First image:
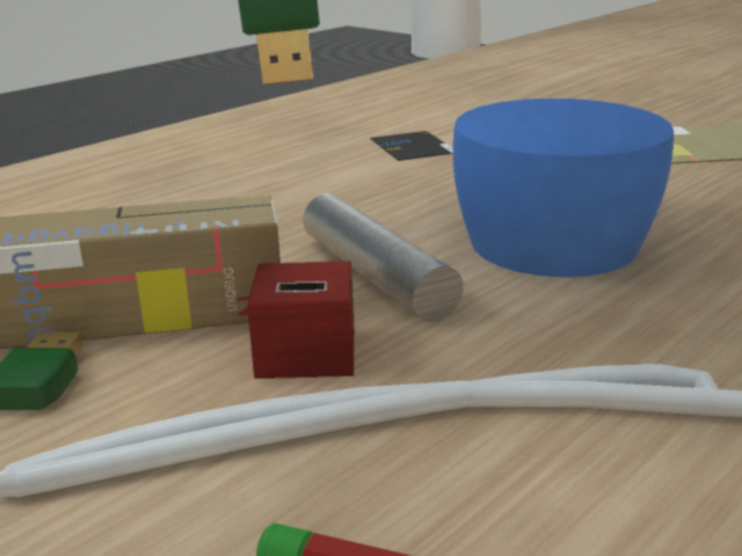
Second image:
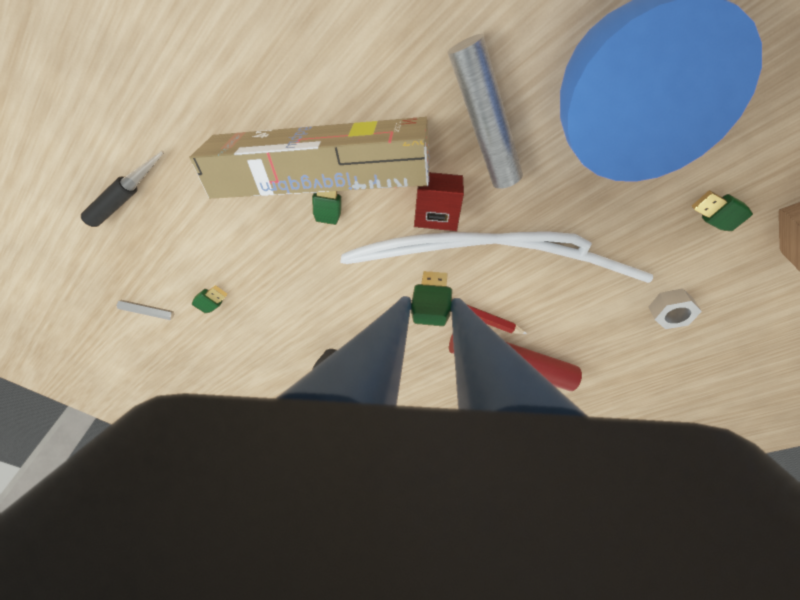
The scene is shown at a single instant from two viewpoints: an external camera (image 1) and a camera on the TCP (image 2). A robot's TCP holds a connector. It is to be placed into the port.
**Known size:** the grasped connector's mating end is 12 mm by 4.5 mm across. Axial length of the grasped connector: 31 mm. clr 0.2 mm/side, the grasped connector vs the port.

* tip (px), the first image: [288, 80]
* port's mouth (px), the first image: [301, 286]
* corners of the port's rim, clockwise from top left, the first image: [278, 283], [325, 282], [324, 290], [277, 291]
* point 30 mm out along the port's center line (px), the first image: [294, 179]
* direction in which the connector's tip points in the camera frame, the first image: [0.09, 0.90, 0.43]
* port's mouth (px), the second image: [437, 217]
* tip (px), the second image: [435, 275]
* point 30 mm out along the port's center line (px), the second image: [436, 247]
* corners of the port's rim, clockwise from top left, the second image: [427, 212], [448, 214], [447, 221], [426, 219]
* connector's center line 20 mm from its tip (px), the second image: [431, 302]
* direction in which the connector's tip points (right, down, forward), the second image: [0.15, -0.68, 0.71]
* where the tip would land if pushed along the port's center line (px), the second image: [437, 215]
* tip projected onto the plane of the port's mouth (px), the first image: [301, 285]
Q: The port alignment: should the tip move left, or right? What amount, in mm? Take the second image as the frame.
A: 0.0 mm
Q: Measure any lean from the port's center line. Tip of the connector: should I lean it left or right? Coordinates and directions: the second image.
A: Left.
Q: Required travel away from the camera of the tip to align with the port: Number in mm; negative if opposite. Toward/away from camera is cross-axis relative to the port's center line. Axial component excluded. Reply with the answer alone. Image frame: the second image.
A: 1.0
